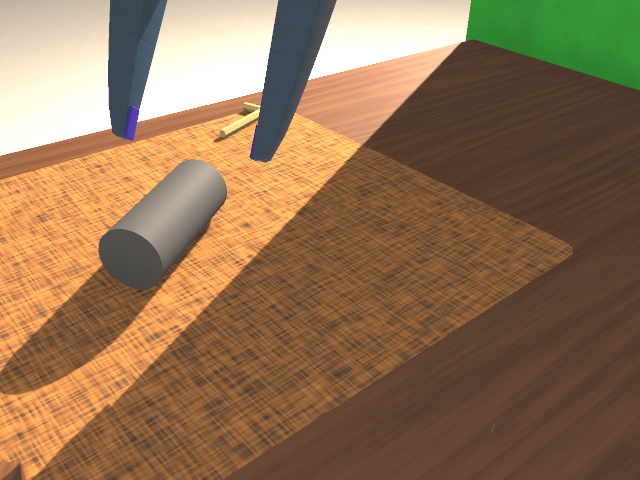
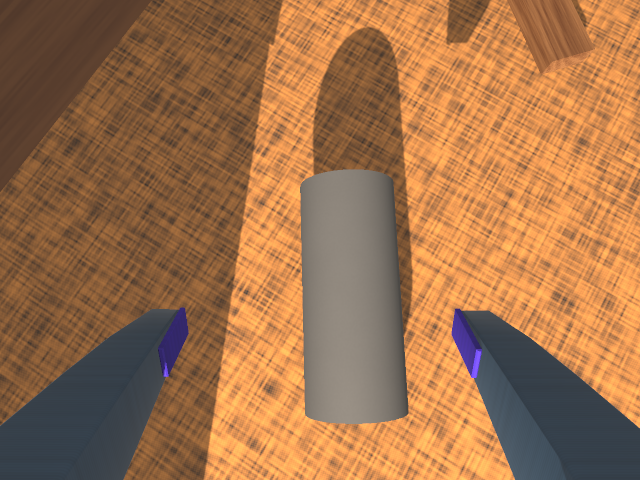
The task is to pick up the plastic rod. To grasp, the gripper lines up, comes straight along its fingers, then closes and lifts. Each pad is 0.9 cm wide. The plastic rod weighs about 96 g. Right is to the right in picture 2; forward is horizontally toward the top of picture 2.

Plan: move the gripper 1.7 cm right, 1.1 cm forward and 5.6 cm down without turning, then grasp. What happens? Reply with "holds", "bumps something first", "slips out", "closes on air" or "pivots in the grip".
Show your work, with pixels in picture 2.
Open fingertips: (267, 295) and (450, 296)
Their height above the table: 0.7 cm
Way in: clear.
The fingers overlap it by 4.2 cm from their tips.
Width at the pads: 3.8 cm
Once gripped, the pads press on it head-on.
Weight: about 96 g
Center of mass: (351, 293)
The pads can hold that.
Answer: holds

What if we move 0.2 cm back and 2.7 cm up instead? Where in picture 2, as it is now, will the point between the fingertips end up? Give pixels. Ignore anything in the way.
(320, 327)

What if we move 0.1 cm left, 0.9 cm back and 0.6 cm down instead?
(316, 350)

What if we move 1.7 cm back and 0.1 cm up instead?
(320, 382)

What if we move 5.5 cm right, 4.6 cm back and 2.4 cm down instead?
(489, 465)

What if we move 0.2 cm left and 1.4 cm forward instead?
(312, 274)

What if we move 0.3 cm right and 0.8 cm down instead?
(329, 321)

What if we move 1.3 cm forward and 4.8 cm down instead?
(320, 289)

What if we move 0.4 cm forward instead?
(320, 306)
